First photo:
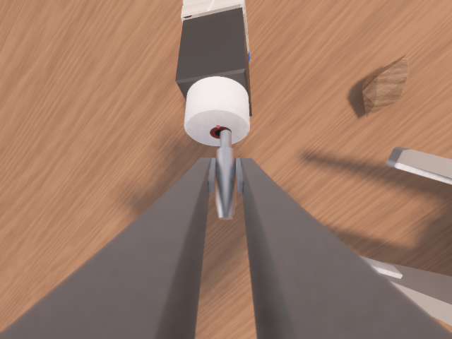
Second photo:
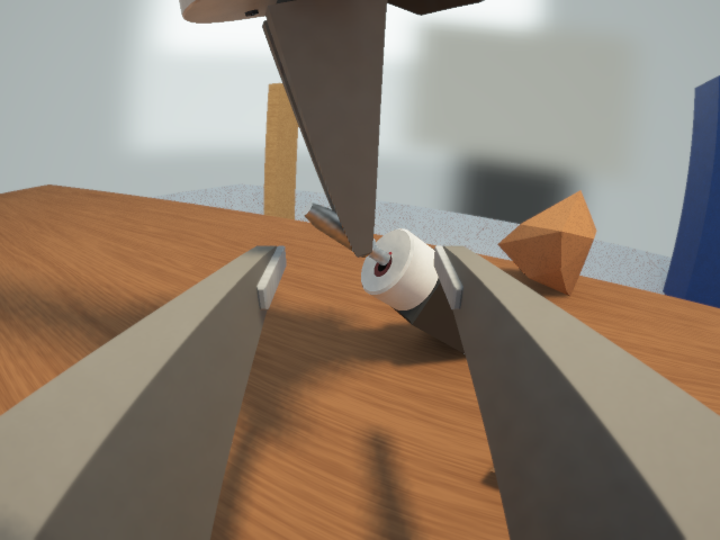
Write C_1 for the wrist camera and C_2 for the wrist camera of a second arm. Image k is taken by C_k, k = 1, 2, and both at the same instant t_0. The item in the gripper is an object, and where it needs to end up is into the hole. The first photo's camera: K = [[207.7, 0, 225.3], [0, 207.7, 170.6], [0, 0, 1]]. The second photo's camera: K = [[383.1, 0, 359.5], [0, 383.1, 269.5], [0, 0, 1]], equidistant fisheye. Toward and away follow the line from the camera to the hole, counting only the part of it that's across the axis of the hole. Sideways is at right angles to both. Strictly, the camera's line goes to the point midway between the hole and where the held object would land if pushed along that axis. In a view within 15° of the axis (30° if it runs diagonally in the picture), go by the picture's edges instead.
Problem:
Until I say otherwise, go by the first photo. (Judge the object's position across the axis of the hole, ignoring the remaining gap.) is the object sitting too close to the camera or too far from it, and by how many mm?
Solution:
too close to the camera, 3.3 mm
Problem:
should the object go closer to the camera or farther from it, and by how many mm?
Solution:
farther from the camera, 3.3 mm
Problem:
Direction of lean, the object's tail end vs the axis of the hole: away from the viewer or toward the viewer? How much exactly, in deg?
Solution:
0 degrees
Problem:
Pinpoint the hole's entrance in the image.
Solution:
(220, 132)
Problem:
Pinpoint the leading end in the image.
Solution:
(225, 131)
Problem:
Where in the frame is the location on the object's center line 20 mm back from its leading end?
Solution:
(225, 169)
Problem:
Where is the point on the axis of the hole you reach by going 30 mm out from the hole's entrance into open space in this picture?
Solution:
(220, 190)
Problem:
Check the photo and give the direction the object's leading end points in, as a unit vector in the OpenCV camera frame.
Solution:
[0.00, -0.92, 0.40]
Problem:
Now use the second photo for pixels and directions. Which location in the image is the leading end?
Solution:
(386, 260)
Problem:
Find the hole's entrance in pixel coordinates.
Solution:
(382, 265)
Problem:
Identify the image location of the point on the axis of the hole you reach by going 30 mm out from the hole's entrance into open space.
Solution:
(328, 230)
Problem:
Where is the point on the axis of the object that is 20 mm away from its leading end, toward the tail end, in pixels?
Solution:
(351, 237)
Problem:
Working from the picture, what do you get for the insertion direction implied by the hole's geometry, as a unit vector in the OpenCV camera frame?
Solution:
[0.74, 0.45, 0.50]
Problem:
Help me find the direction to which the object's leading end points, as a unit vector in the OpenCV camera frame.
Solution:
[0.74, 0.45, 0.50]
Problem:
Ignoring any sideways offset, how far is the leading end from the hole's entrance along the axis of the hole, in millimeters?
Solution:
1.6 mm
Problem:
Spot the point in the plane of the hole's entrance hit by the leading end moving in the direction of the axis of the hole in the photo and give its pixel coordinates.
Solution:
(389, 262)
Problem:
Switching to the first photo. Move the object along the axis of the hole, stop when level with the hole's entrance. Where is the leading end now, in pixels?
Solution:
(225, 129)
